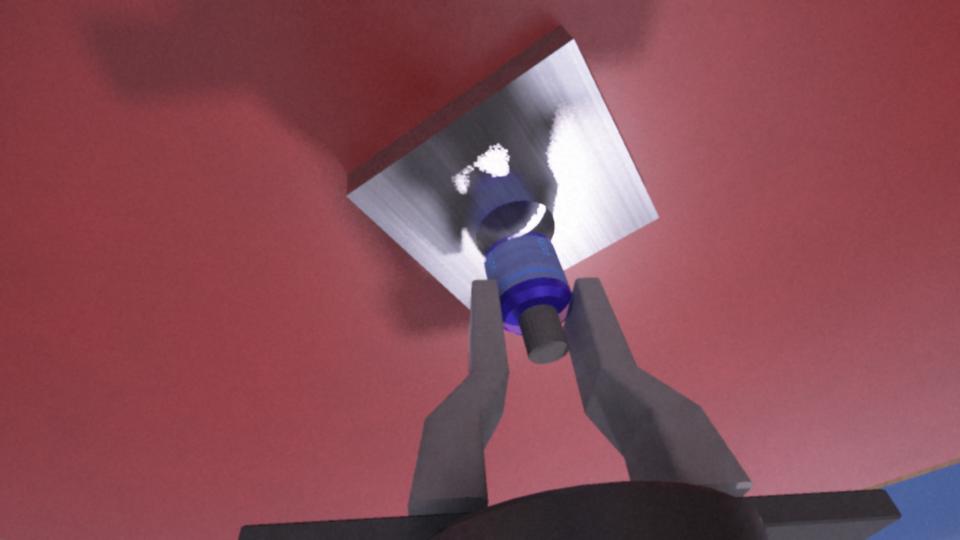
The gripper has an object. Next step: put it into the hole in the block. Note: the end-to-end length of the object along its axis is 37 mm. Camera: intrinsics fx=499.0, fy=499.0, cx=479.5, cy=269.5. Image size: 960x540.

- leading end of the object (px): [517, 253]
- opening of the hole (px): [516, 234]
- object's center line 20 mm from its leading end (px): [533, 303]
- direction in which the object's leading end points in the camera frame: [-0.18, -0.74, 0.64]
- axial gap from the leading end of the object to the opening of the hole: 4.0 mm
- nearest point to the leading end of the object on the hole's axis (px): [518, 242]
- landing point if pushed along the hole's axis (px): [515, 245]

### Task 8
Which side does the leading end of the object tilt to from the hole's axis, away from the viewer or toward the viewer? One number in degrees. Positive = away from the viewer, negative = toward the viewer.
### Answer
-5

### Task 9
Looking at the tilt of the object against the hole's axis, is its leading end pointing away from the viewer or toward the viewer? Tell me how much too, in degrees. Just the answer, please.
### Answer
toward, 5 degrees

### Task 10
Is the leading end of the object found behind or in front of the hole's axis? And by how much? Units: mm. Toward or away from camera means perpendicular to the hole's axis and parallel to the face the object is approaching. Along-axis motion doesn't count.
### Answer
behind, 4.4 mm

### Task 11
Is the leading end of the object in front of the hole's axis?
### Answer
no

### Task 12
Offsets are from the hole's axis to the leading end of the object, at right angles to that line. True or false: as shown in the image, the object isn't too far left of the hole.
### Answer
False

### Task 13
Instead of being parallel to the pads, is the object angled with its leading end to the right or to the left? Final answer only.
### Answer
left
